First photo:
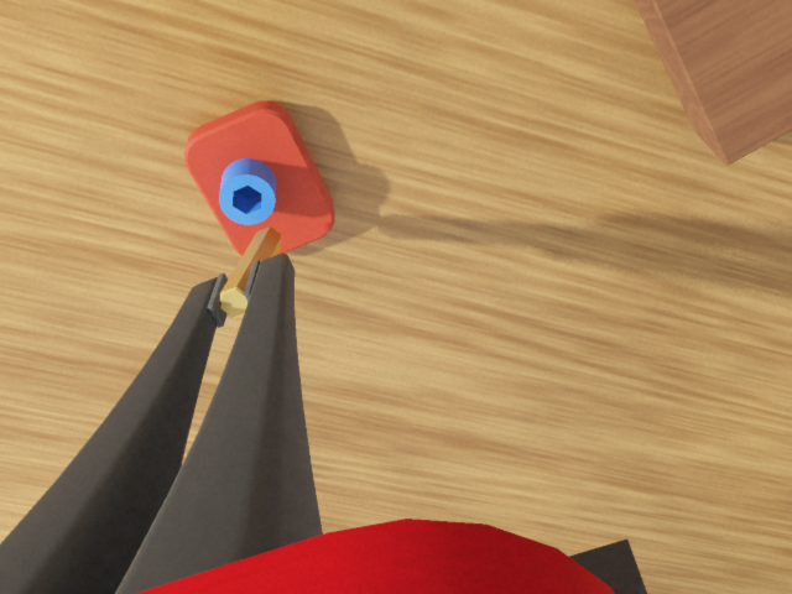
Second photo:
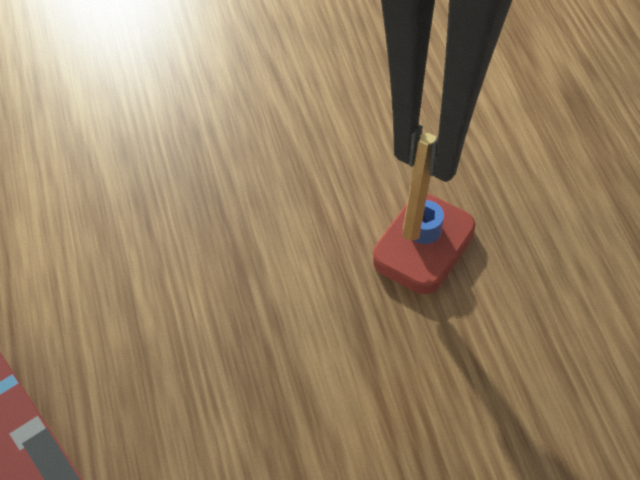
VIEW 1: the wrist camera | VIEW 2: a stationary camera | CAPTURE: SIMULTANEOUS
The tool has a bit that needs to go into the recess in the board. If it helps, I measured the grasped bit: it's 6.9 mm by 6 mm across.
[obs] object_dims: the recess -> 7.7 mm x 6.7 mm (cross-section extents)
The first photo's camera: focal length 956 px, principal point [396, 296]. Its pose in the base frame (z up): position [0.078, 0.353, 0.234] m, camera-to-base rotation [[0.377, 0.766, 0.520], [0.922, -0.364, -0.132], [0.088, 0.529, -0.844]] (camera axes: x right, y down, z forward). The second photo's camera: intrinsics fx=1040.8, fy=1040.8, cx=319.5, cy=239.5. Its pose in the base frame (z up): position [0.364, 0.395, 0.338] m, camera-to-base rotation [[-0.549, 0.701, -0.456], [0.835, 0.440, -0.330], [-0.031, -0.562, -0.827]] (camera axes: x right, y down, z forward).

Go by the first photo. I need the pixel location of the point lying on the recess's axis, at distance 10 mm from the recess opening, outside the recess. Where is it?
[245, 219]
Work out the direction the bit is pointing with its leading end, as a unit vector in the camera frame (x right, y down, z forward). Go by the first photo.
[0.03, -0.35, 0.94]
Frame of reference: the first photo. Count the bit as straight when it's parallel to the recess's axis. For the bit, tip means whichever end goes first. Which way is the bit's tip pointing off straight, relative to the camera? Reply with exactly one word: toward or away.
away
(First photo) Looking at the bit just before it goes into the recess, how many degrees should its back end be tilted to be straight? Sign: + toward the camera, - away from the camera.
-11°
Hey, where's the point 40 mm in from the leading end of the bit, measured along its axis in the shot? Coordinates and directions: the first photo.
[238, 296]
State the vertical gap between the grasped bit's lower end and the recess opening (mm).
1 mm
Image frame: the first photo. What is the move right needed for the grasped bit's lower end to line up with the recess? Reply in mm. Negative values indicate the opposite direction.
-6
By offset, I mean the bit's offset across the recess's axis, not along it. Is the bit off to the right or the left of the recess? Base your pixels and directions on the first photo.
It's off to the right.
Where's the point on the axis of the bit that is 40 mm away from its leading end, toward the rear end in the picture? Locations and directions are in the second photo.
[426, 147]
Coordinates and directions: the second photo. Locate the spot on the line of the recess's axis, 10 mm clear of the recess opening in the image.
[427, 198]
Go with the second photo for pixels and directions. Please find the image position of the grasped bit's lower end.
[410, 235]
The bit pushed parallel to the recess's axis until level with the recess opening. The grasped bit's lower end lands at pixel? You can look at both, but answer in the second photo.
[410, 236]
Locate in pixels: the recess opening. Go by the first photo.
[247, 200]
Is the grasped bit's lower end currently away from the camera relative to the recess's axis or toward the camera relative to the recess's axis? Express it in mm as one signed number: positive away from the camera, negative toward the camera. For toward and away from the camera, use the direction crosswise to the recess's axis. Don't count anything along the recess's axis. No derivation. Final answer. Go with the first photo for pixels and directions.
10
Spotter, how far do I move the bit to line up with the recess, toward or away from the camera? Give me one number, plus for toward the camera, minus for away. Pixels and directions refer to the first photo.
+10 mm
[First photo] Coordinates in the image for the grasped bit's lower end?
[269, 239]
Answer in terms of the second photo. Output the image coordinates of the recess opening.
[425, 214]
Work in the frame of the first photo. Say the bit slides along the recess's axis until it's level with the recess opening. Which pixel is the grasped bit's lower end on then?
[269, 237]
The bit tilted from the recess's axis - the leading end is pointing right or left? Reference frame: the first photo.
Right
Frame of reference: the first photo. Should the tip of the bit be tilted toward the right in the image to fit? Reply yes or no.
no
